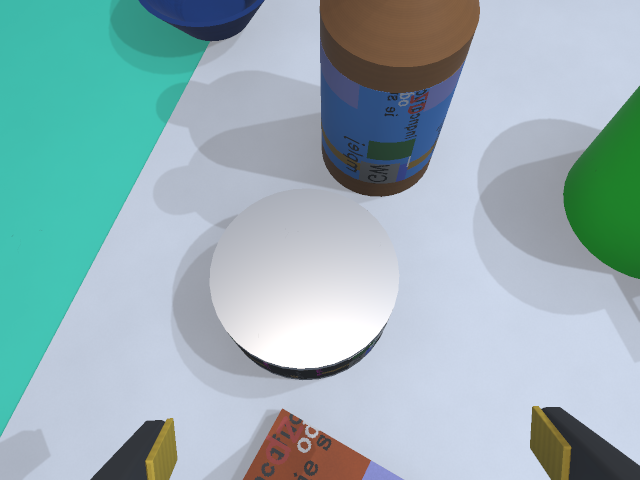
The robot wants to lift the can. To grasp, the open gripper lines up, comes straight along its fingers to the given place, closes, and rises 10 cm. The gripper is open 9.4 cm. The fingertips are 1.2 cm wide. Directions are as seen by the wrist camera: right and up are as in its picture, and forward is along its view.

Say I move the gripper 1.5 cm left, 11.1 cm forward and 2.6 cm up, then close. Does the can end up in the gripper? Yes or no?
Yes

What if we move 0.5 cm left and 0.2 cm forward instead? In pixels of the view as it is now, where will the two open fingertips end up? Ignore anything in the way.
(161, 435) and (509, 423)

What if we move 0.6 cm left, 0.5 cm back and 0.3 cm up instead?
(147, 434) and (514, 421)
